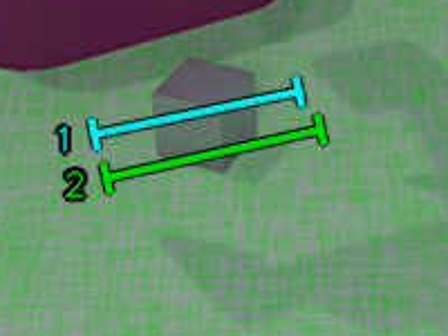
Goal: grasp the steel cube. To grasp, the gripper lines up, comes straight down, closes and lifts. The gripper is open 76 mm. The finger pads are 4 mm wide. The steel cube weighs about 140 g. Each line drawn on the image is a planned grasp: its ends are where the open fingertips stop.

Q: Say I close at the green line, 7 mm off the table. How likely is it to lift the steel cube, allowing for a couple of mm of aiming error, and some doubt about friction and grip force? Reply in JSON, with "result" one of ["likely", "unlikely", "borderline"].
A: {"result": "unlikely"}
